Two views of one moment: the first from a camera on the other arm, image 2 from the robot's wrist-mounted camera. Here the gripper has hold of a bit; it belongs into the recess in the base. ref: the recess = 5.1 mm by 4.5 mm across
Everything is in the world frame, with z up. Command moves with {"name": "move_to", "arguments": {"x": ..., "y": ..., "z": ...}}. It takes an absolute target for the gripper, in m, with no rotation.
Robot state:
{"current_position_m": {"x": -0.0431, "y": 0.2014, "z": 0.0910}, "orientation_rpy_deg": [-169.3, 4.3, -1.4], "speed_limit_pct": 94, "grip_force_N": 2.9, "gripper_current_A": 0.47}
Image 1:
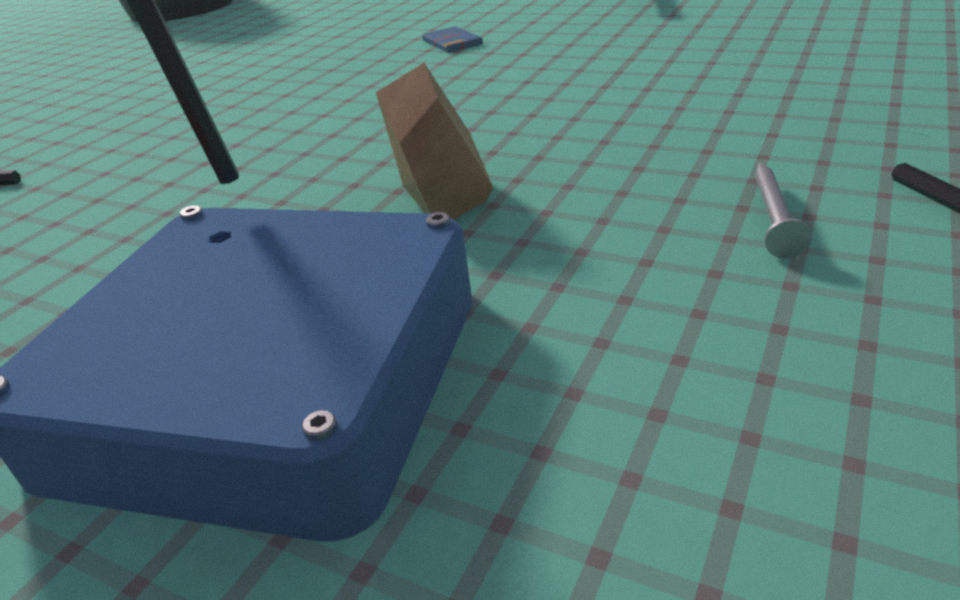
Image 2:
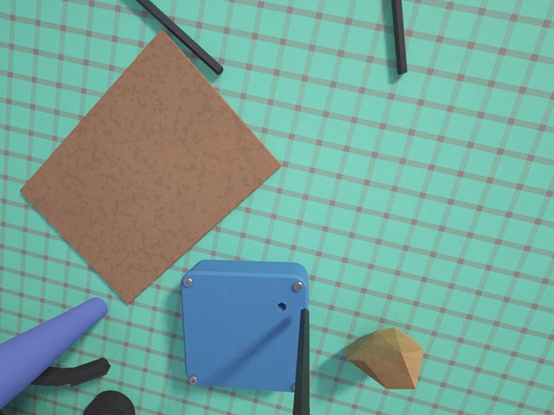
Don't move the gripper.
{"name": "move_to", "arguments": {"x": -0.0431, "y": 0.2014, "z": 0.0910}}

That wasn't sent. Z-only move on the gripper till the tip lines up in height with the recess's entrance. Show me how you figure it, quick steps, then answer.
Now at {"x": -0.0431, "y": 0.2014, "z": 0.0910}
Move by {"x": 0.0000, "y": 0.0000, "z": -0.0073}
x: -0.0431 + 0.0000 = -0.0431
y: 0.2014 + 0.0000 = 0.2014
z: 0.0910 - 0.0073 = 0.0837
=> {"name": "move_to", "arguments": {"x": -0.0431, "y": 0.2014, "z": 0.0837}}
